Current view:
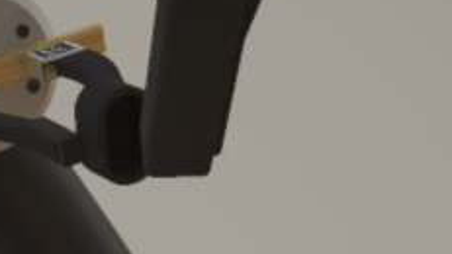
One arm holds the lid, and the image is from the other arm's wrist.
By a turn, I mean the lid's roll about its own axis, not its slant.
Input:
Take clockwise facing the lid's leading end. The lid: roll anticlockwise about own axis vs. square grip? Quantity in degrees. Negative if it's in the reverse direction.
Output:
-7
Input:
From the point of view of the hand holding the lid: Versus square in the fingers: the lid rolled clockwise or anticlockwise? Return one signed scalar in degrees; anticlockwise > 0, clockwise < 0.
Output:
+7
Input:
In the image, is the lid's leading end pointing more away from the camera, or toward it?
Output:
Toward
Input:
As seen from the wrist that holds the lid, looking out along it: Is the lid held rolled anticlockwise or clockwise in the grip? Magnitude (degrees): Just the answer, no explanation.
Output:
7 deg anticlockwise
